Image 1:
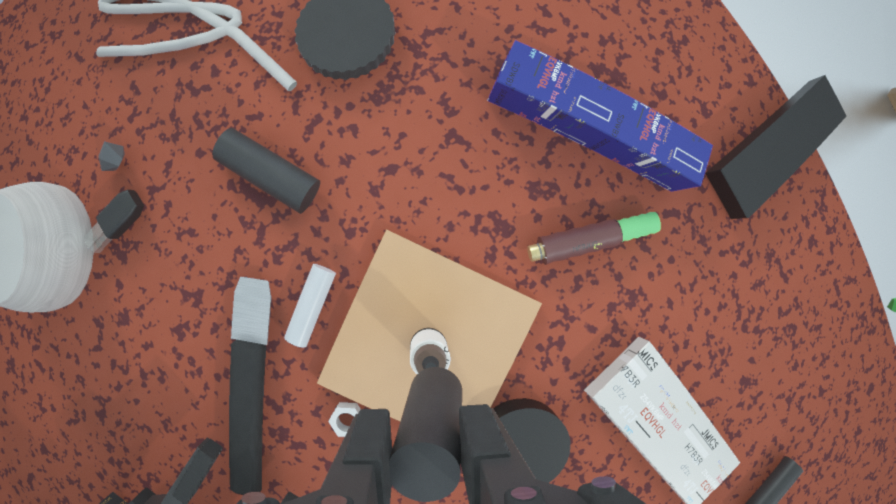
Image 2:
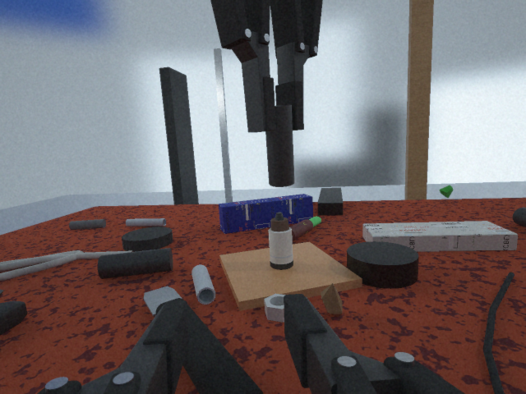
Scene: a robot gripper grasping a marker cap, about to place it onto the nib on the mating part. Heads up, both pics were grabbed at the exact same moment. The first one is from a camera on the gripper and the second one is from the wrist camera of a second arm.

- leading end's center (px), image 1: (436, 390)
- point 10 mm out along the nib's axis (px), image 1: (431, 373)
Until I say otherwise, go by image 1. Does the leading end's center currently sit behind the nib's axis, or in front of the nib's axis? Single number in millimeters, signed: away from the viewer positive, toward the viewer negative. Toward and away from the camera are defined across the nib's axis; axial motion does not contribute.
3.1
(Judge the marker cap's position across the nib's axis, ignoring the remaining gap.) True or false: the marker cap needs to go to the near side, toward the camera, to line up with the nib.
True
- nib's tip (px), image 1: (430, 367)
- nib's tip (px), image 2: (279, 212)
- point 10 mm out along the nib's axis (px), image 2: (278, 199)
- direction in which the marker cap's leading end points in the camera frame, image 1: [0.02, -0.13, 0.99]
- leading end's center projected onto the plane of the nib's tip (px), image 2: (283, 213)
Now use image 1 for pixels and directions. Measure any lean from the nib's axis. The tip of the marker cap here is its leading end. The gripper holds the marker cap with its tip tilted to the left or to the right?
The tip is tilted to the right.
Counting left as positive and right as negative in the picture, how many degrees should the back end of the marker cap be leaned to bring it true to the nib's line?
-6.4°
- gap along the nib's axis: 22.4 mm
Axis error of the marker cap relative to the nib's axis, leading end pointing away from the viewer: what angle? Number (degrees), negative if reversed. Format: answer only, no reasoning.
-4.9
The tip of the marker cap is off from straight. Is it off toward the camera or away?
toward
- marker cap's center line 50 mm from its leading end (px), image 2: (278, 113)
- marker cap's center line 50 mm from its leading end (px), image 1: (425, 463)
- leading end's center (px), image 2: (281, 183)
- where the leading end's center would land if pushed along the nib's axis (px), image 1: (434, 374)
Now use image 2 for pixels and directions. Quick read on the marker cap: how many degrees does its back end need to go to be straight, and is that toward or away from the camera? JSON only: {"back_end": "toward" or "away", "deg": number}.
{"back_end": "away", "deg": 8.0}
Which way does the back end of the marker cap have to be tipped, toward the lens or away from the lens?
Away from the lens
